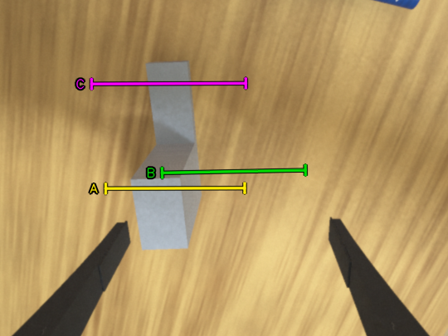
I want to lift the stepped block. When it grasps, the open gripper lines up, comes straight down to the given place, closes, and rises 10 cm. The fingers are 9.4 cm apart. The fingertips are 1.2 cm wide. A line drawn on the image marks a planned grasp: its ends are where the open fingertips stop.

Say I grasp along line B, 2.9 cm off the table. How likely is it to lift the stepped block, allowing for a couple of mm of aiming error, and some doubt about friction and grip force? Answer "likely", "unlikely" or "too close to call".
unlikely
